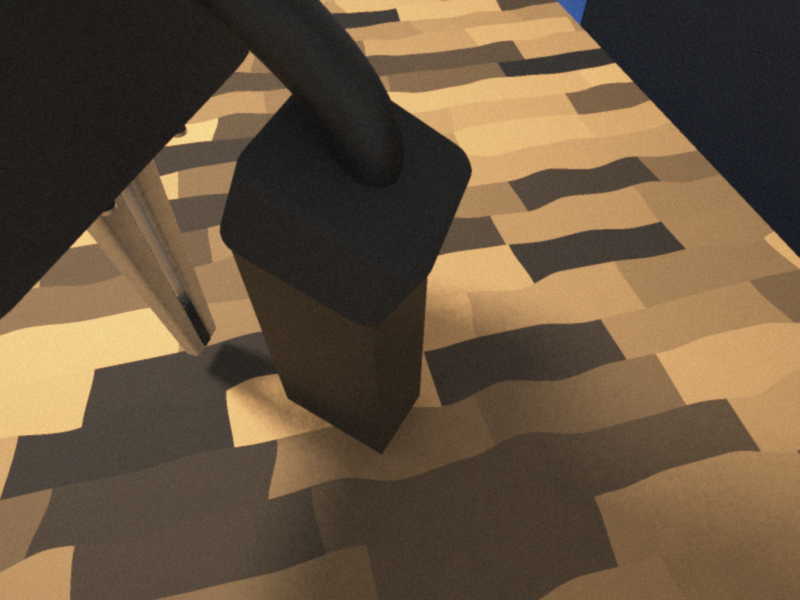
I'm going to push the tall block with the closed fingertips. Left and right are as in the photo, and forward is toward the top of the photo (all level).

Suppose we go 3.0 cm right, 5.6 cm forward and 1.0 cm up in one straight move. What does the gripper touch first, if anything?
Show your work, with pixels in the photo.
Path of the gripper's tip: [202, 341] to [286, 230]
Height above the table: 0.9 cm to 1.9 cm
Nothing is in the way.
Answer: Nothing
